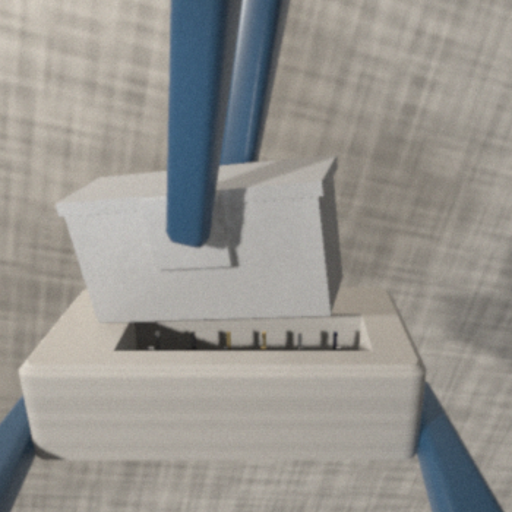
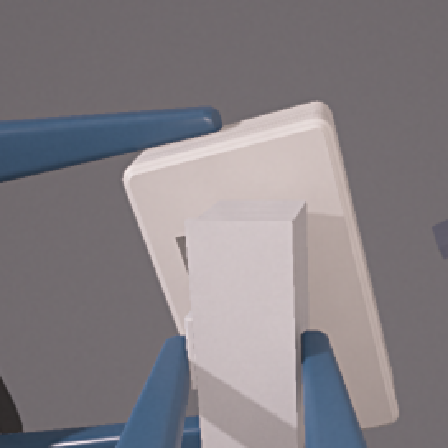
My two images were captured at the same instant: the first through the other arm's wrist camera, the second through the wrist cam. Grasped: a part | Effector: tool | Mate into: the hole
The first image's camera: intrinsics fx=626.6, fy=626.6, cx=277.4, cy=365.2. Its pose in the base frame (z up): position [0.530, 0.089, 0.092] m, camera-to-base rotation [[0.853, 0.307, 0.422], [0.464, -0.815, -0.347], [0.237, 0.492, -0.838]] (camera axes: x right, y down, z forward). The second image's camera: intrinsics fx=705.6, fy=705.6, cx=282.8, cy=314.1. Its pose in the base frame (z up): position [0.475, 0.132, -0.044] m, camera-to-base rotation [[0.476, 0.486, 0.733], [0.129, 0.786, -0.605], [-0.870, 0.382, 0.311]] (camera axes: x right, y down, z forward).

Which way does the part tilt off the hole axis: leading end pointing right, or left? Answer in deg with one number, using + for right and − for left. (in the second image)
6

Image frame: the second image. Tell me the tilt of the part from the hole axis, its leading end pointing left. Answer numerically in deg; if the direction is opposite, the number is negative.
-6

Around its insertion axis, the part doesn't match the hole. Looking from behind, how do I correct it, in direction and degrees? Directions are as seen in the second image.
Counter-clockwise by 13°

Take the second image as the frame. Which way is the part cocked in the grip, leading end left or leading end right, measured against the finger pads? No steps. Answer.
right

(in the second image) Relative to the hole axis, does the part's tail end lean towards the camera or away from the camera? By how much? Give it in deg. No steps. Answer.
6° towards

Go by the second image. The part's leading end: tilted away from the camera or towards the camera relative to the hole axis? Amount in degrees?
6° away

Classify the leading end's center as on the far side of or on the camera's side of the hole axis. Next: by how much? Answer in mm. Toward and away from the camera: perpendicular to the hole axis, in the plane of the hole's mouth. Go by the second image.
5.7 mm to the camera's side
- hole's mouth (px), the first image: (245, 331)
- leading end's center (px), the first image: (221, 301)
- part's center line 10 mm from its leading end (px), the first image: (210, 244)
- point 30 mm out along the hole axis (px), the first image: (240, 137)
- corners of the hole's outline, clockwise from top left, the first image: (133, 314), (361, 314), (373, 351), (113, 351)
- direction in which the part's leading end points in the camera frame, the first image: [0.14, 0.86, 0.50]
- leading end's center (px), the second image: (267, 311)
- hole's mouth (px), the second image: (249, 328)
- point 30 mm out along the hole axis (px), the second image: (230, 425)
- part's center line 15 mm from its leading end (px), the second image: (251, 343)
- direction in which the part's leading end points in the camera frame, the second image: [0.14, -0.33, 0.93]
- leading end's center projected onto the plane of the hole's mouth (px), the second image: (268, 303)
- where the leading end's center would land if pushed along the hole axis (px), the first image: (222, 320)

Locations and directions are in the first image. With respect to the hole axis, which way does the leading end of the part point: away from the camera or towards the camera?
away
